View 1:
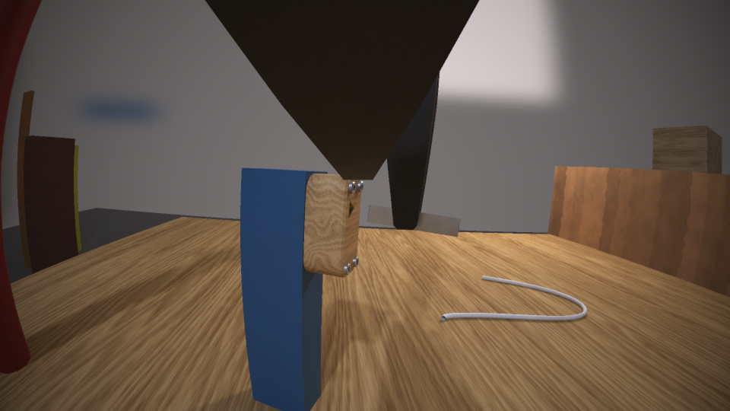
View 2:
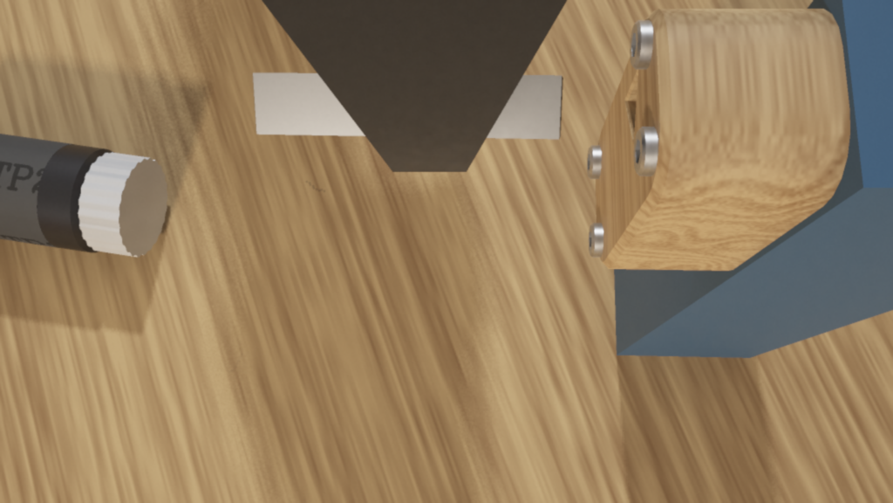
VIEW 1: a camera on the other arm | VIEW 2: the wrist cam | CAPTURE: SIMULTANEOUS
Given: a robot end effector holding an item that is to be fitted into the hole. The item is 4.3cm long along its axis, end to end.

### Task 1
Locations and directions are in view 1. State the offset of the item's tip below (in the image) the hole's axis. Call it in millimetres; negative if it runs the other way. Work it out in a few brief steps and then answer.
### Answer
Tip at (369, 212), hole at (351, 209)
Gap along the axis ≈ 9.5 mm
Pushed straight in, it lands at (351, 210)
Its miss has a component of 1.4 px toward the bottom of the picture
Scale that way ≈ 2.05 px/mm
Offset = 1.4 / 2.05 = 0.7 mm
Answer: 0.7
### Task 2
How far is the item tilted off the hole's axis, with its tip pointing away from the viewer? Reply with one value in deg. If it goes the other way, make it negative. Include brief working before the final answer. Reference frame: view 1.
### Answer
If it were straight, the item would be seen about 76° from end-on
It's seen about 75° from end-on
Its rear end leans 76 - 75 = 1° toward the viewer, so its tip points away from the viewer
Answer: 1
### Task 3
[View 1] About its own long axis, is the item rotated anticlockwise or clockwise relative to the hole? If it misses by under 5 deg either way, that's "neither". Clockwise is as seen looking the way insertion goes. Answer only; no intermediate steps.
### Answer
neither
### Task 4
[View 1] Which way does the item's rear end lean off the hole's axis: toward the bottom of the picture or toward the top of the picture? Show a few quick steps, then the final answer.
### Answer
Tip at (369, 212)
30 mm back along its center line: (431, 222)
If it were straight, that would be at (432, 219)
The difference has a component of 3.4 px toward the bottom of the picture
At about 2.18 px/mm, that's 3.4 / 2.18 = 1.6 mm
Its rear end leans asin(1.6 / 30) = 3° that way, so its tip points toward the top of the picture
Answer: Down
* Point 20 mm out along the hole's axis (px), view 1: (391, 213)
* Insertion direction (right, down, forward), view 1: [-0.96, -0.10, 0.26]
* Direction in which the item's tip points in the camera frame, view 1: [-0.95, -0.15, 0.28]
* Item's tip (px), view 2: (561, 106)
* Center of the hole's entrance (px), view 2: (632, 104)
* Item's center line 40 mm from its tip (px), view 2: (278, 102)
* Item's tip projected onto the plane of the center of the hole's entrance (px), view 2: (631, 106)
